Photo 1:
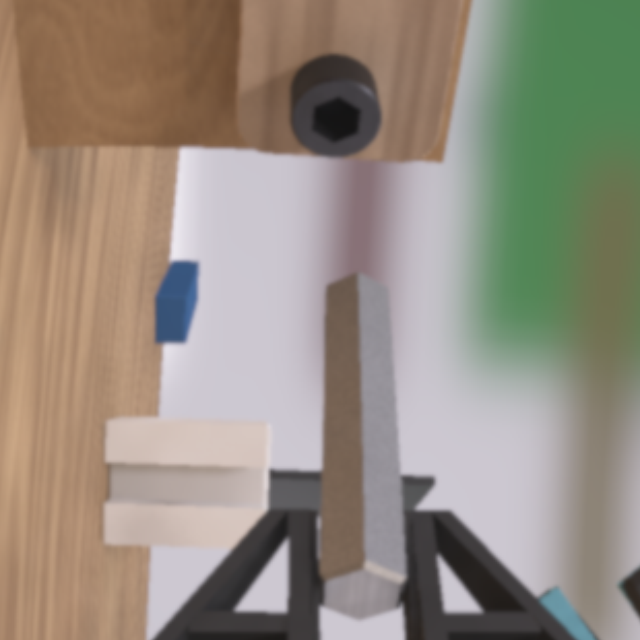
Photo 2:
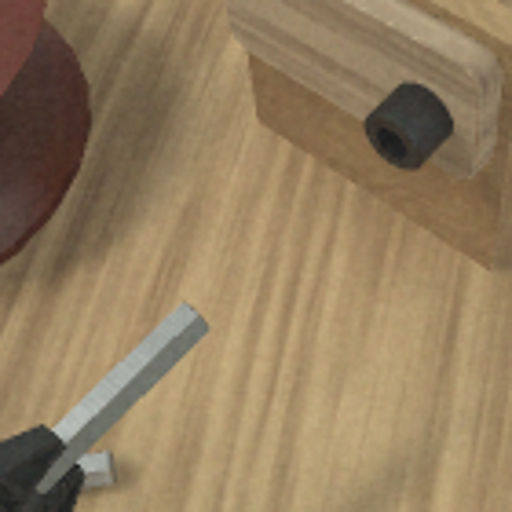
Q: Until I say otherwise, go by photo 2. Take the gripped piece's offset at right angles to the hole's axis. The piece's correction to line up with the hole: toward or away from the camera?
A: Toward
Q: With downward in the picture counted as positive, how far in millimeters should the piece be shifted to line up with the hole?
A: +2.6 mm
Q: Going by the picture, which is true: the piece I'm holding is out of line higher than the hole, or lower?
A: higher
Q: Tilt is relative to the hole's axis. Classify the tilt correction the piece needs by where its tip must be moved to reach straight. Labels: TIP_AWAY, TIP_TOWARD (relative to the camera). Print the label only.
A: TIP_AWAY
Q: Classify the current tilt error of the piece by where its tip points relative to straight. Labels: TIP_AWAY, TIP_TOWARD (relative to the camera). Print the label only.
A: TIP_TOWARD
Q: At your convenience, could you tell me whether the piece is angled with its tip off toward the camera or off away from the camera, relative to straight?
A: Toward
